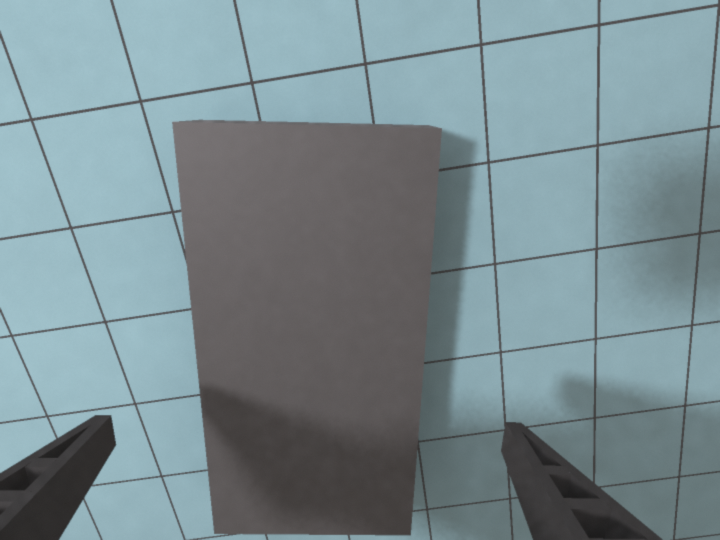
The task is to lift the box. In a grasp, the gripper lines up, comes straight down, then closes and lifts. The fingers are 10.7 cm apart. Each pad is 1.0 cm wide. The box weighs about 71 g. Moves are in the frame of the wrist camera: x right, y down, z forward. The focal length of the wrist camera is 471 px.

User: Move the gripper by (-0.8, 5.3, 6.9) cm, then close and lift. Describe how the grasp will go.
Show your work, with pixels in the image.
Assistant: Open fingertips: (181, 499) and (434, 502)
Their height above the table: 0.7 cm
Way in: clear.
The fingers overlap it by 1.8 cm from their tips.
Width at the pads: 7.5 cm
Once gripped, the pads press on it head-on.
Weight: about 71 g
Center of mass: (313, 344), 7.5 cm horizontally from the middle of where it's gripped
The pads can hold that.
Answer: It's held firmly, and lifts cleanly.

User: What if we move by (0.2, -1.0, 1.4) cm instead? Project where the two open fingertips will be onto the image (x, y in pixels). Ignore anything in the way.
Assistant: (144, 381) and (496, 388)

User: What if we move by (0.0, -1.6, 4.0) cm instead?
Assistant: (171, 348) and (469, 354)

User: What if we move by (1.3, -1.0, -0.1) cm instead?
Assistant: (161, 395) and (551, 402)

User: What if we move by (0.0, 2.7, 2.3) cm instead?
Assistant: (151, 490) and (481, 494)

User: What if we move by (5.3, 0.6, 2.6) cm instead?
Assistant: (318, 422) and (639, 427)

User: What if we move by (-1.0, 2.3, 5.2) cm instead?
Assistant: (157, 445) and (436, 449)
